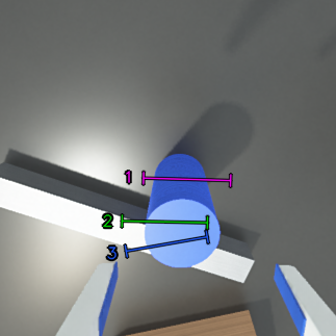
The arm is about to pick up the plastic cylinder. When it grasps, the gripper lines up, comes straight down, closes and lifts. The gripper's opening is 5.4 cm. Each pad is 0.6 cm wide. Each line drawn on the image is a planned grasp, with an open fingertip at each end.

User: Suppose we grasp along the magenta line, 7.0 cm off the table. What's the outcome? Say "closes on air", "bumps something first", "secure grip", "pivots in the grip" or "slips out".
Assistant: slips out
